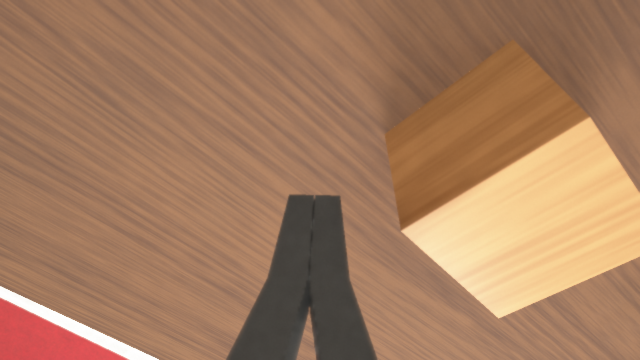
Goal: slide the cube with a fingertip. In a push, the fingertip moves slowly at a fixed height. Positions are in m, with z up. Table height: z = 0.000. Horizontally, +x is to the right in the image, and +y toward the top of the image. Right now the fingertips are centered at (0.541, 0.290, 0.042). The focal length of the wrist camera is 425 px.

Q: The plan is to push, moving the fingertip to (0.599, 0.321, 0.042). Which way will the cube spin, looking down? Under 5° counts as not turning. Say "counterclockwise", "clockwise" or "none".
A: clockwise
